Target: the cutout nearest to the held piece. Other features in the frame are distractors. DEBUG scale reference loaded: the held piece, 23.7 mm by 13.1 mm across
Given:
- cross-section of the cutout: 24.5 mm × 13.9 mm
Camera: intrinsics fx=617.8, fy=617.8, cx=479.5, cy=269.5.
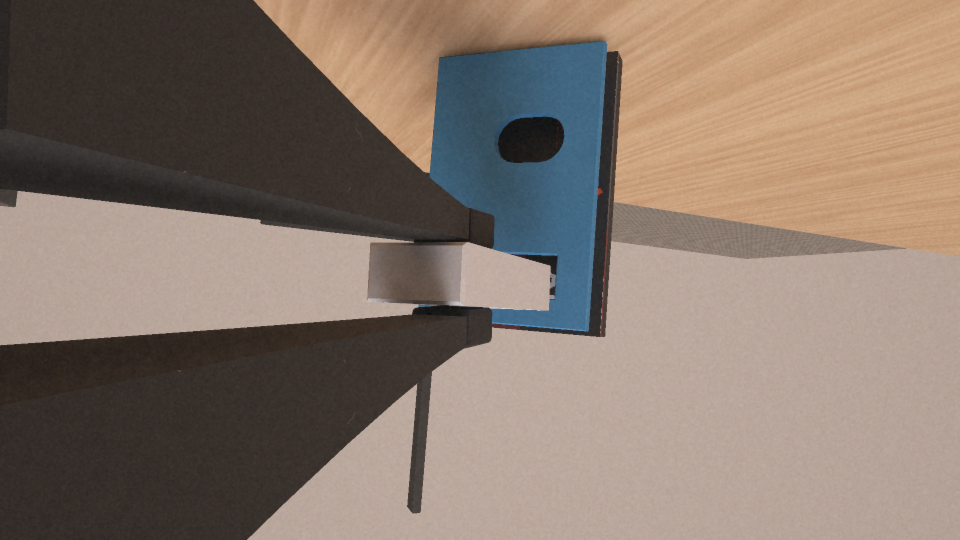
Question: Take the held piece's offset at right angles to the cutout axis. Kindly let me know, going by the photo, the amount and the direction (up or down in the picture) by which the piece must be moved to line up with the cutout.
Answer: Up, 4.2 mm

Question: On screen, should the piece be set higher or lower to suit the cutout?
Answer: higher

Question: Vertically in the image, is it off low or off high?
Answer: Low

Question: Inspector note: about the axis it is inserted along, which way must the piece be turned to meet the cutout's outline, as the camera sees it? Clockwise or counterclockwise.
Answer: clockwise

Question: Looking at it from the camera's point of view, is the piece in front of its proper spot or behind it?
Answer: front
